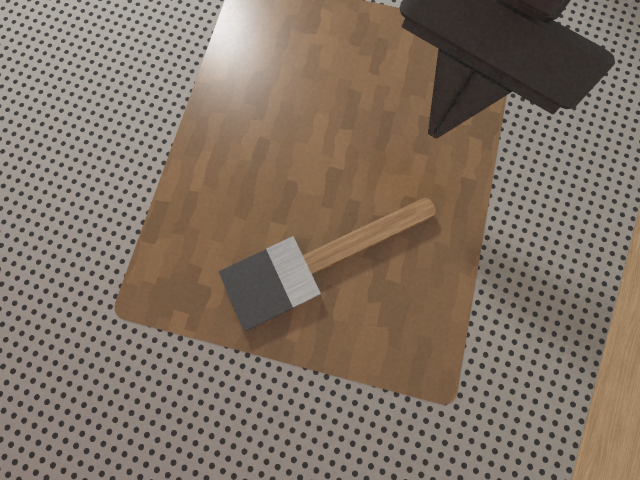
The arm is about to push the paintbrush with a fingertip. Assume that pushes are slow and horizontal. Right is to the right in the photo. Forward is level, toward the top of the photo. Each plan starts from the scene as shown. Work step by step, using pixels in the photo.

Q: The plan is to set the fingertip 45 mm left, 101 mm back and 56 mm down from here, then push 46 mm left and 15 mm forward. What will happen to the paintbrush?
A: Center of mass: [309, 264]
Path: [369, 272] to [316, 255]
Looking along the push, its line passes 9 mm right of the center of mass.
Pushing on the right turns it counterclockwise.
Answer: It slides, and turns counterclockwise by about 20° (seen from above).

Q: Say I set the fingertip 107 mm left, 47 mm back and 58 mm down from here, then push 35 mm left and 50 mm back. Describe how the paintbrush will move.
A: Center of mass: [309, 264]
Path: [299, 213] to [258, 268]
Looking along the push, its line passes 35 mm right of the center of mass.
Pushing on the right turns it counterclockwise.
Answer: It slides, and turns counterclockwise by about 10° (seen from above).

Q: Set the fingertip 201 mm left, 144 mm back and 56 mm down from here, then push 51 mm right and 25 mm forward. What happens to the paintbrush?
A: Center of mass: [309, 264]
Path: [187, 323] to [248, 293]
The line of the push goes through the center of mass.
That leaves almost no lever to turn it.
Answer: It slides along with almost no turn.

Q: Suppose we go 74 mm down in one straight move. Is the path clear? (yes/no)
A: Path of the gripper's tip: [433, 134] to [410, 171]
Height above the table: 63 mm to -11 mm
After 62 mm, a finger hits the table at [412, 163].
Answer: no

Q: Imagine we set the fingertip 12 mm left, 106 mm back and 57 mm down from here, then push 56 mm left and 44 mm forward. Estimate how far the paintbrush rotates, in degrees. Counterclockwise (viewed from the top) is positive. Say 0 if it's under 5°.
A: Center of mass: [309, 264]
Path: [407, 278] to [342, 229]
Looking along the push, its line passes 43 mm right of the center of mass.
Pushing on the right turns it counterclockwise.
Answer: 22

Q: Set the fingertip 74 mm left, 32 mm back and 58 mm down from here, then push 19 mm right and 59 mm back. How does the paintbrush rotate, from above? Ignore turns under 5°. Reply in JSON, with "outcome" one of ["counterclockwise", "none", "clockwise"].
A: Center of mass: [309, 264]
Path: [335, 197] to [358, 261]
Looking along the push, its line passes 42 mm left of the center of mass.
Pushing on the left turns it clockwise.
Answer: {"outcome": "clockwise"}
